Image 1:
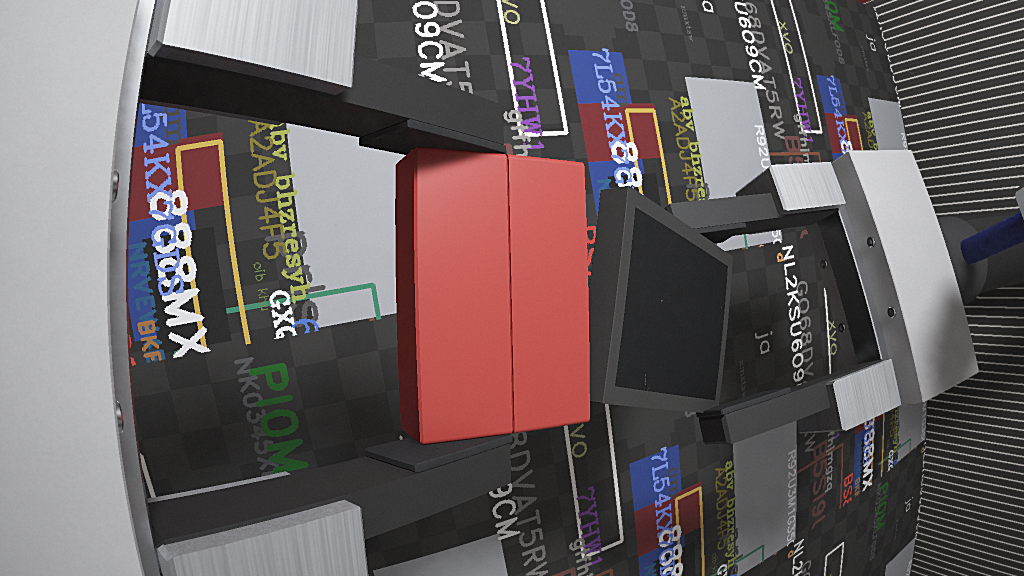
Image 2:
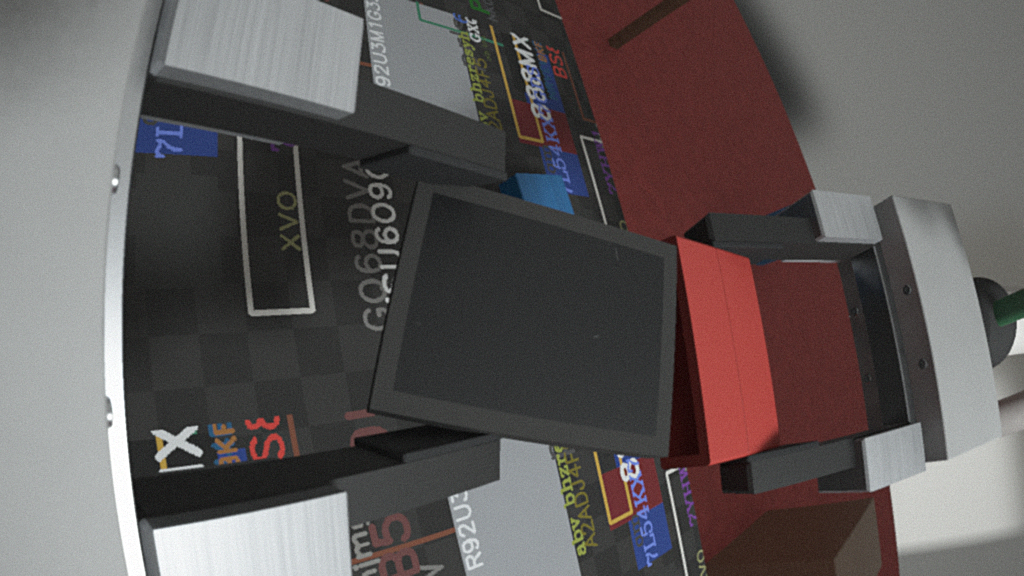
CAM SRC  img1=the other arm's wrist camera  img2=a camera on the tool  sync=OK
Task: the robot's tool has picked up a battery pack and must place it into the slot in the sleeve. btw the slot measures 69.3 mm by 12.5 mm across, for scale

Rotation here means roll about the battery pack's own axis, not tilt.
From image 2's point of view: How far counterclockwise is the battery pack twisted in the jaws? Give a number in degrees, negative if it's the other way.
17
